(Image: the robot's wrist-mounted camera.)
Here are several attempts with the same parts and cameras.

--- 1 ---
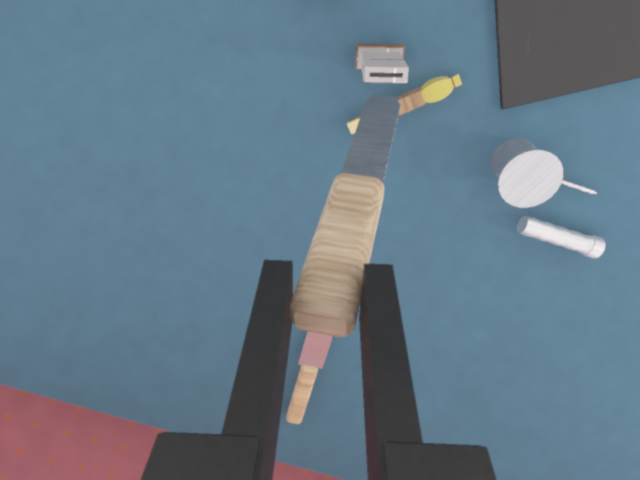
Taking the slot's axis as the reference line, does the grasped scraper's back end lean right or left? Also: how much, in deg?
left, 11°
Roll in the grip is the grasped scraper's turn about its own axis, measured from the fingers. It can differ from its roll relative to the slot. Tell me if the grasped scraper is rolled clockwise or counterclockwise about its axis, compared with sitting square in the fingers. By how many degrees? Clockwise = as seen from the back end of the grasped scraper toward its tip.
counterclockwise, 1°
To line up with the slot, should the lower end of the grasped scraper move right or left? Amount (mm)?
right, 2.8 mm
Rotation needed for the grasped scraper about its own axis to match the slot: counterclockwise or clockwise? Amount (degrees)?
counterclockwise, 1°
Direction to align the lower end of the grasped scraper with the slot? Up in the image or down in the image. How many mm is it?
up, 3.5 mm
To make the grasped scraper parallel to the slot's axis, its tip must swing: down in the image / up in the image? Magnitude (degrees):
down, 12°

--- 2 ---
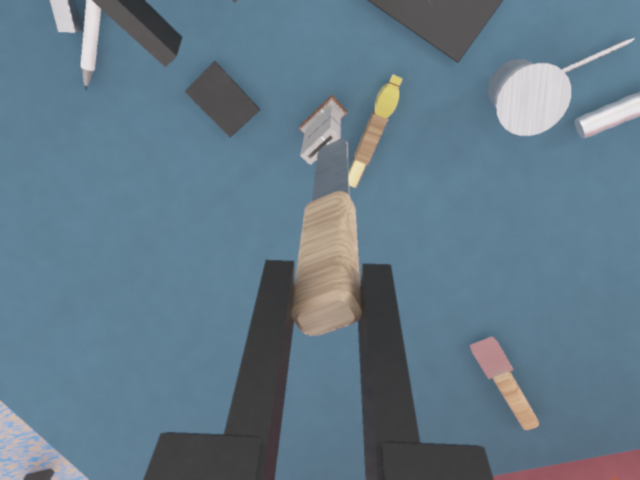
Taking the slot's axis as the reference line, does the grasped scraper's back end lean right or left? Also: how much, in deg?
0°
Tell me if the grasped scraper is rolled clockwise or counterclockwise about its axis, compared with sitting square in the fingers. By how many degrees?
counterclockwise, 27°
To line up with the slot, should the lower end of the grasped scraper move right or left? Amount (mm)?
left, 6.4 mm
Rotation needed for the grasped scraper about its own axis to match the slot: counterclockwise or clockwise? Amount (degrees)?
counterclockwise, 19°
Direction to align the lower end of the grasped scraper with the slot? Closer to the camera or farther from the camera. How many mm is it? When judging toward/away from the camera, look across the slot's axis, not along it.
farther, 6.8 mm
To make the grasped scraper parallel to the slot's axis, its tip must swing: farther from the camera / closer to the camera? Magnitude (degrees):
0°

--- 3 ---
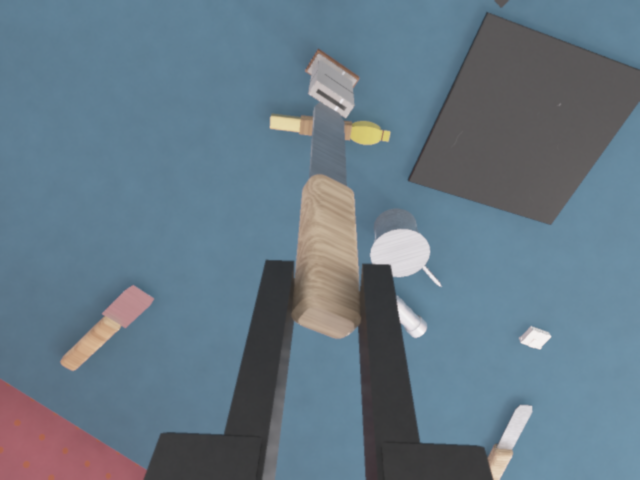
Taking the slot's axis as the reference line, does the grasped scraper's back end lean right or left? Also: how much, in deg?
right, 1°
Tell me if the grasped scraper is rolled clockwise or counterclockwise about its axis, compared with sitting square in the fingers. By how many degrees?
clockwise, 29°
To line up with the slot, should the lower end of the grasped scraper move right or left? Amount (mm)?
right, 0.9 mm
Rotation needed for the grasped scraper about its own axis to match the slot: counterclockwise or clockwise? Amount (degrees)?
clockwise, 2°
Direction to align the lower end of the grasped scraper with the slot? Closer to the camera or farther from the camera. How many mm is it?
closer, 1.5 mm
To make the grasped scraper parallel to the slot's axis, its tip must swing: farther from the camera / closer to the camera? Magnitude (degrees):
farther, 6°
